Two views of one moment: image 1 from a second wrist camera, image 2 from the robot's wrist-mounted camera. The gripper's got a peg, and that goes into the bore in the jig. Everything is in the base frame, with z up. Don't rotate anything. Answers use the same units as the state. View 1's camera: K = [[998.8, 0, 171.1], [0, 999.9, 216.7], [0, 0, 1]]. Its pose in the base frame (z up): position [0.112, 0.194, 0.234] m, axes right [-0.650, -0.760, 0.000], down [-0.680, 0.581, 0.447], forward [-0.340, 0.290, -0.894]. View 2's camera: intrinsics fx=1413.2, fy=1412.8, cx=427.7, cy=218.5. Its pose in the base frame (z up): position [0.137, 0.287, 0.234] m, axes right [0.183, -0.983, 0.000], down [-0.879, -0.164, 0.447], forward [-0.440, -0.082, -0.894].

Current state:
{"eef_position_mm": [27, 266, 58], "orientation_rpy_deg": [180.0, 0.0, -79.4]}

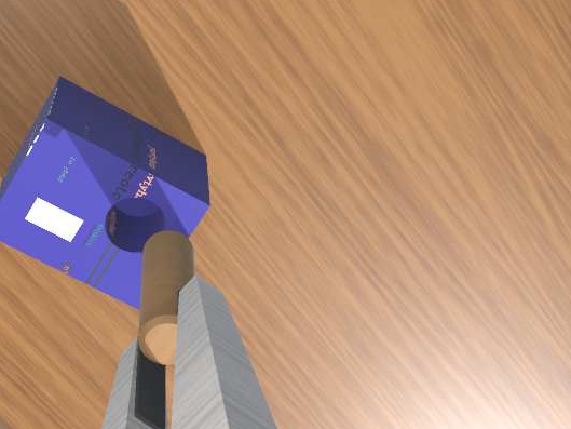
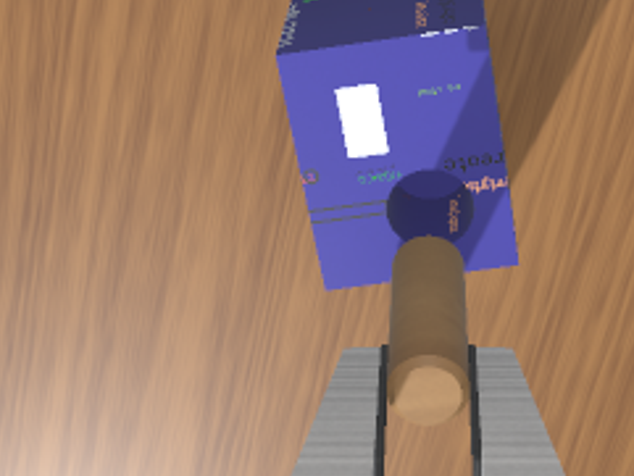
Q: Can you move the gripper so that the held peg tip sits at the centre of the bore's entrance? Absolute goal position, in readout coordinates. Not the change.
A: [37, 268, 58]
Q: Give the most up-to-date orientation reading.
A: [180.0, 0.0, -79.4]
